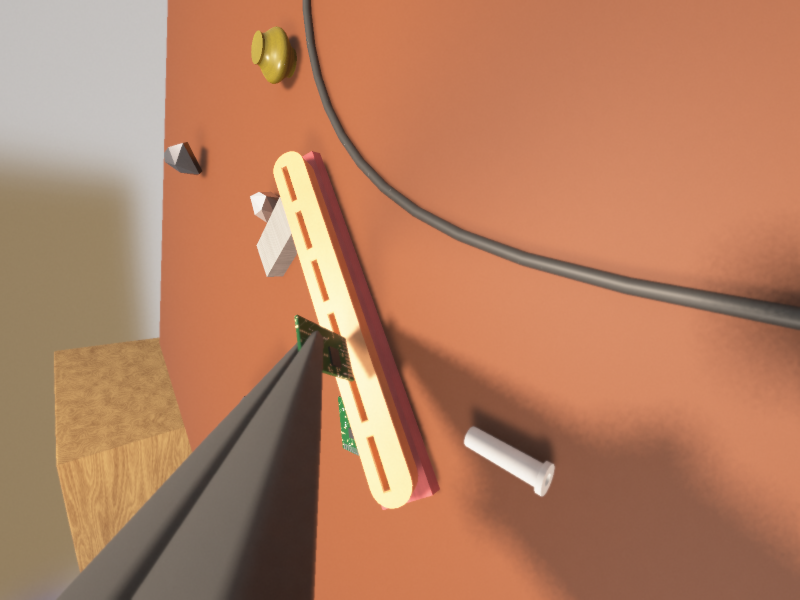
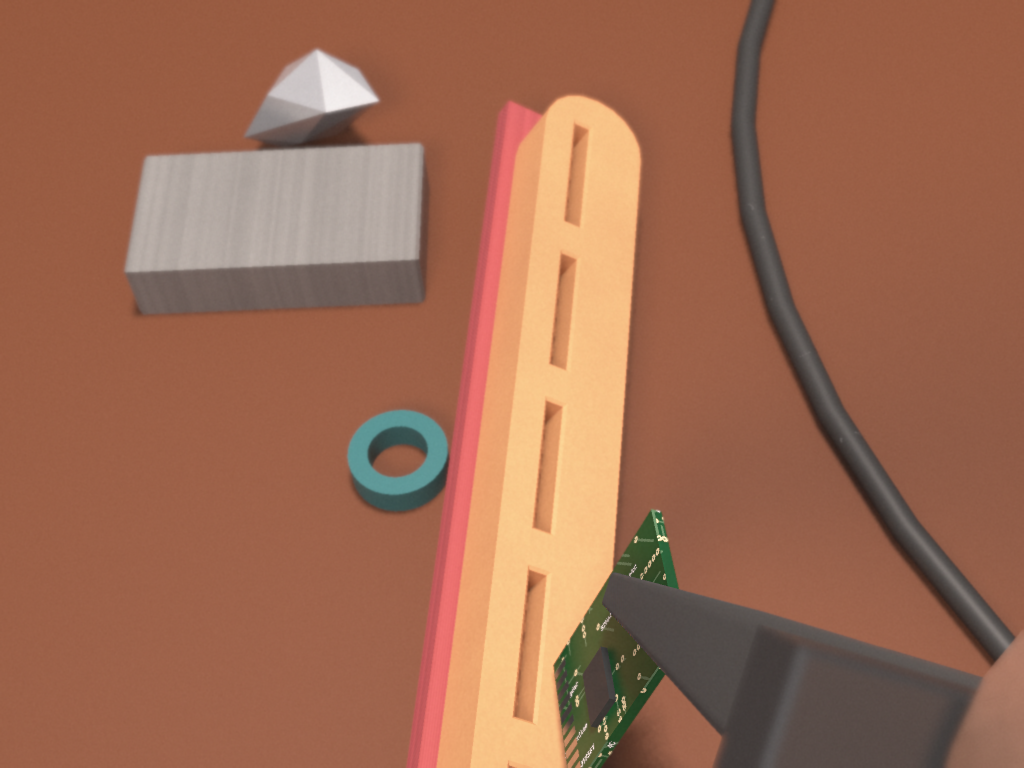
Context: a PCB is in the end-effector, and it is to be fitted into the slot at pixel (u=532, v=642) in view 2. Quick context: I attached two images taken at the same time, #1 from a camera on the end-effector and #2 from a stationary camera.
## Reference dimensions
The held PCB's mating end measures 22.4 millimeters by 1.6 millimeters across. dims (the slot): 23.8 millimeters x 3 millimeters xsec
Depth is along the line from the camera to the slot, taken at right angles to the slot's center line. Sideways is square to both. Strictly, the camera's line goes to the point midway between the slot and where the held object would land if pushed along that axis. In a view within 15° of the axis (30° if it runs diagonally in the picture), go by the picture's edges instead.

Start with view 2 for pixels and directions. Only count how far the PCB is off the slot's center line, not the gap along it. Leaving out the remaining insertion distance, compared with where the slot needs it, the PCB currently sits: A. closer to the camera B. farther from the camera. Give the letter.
A
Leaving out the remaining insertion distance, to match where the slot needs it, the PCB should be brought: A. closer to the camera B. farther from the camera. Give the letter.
B
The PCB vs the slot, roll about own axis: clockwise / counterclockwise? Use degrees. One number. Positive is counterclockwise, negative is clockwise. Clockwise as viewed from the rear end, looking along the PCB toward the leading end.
3
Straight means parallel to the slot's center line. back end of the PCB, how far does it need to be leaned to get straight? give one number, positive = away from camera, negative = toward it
-9°
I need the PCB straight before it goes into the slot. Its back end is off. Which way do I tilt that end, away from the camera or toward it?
Toward the camera.
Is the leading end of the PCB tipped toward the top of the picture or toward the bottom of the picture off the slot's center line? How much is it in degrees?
Down, 17°
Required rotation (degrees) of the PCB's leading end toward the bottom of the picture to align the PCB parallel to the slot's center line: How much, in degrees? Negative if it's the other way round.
-17
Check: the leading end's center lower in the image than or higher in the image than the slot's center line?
Lower
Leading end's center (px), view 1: [348, 359]
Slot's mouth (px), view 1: [337, 335]
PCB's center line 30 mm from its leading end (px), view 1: [304, 341]
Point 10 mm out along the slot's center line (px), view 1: [327, 334]
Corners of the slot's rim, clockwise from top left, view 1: [328, 314], [333, 312], [347, 356], [342, 358]
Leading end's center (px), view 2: [566, 728]
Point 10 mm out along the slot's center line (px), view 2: [566, 618]
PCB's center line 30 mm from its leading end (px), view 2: [659, 587]
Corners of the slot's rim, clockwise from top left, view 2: [530, 568], [548, 574], [534, 721], [515, 715]
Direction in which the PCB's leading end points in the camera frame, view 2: [-0.38, 0.73, 0.57]
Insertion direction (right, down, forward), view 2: [-0.47, 0.47, 0.75]
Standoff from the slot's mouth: 5.0 mm
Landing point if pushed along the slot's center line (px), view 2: [548, 739]
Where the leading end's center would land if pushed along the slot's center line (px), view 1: [353, 358]
